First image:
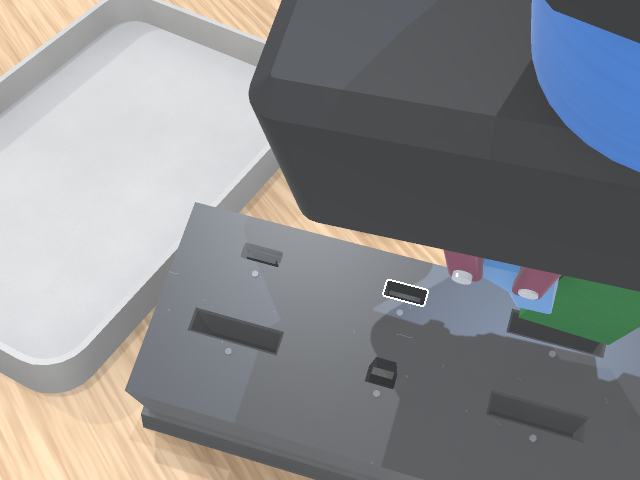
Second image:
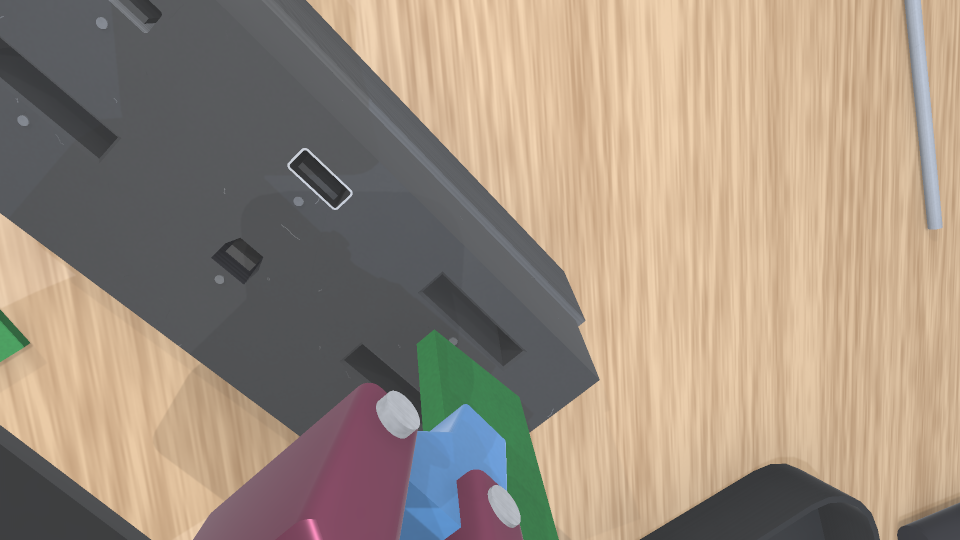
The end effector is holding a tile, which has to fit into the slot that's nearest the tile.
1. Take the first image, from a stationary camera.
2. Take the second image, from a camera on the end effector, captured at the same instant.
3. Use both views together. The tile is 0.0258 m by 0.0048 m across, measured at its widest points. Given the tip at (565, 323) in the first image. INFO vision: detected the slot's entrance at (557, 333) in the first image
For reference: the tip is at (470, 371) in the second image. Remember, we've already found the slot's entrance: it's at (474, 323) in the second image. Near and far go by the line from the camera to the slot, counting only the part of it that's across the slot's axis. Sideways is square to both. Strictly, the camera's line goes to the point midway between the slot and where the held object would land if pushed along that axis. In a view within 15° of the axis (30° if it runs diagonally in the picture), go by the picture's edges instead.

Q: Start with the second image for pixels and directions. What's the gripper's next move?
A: Tilt the tile's rear end 4.4° left and 7.0° to the near side, pivoting on its tip. Move the tile 2 mm right and 1 mm to the near side. Then guide it straight in.
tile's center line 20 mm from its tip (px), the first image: (587, 306)
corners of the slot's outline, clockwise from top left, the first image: (513, 311), (605, 335), (601, 355), (508, 330)
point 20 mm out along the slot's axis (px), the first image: (568, 313)
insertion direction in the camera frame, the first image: [0.08, 0.35, 0.93]
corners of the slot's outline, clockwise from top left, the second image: (422, 292), (442, 275), (523, 352), (503, 368)
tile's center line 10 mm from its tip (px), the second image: (476, 405)
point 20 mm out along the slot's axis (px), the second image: (478, 372)
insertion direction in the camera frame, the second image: [-0.05, -0.40, 0.92]
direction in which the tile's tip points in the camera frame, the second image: [-0.13, -0.50, 0.86]
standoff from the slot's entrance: 17 mm
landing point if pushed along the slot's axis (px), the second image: (467, 328)
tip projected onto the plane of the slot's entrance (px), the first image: (555, 339)

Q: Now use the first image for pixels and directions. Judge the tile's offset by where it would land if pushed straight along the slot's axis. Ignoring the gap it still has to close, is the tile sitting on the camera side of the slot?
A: Yes

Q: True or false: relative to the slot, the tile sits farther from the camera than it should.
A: False
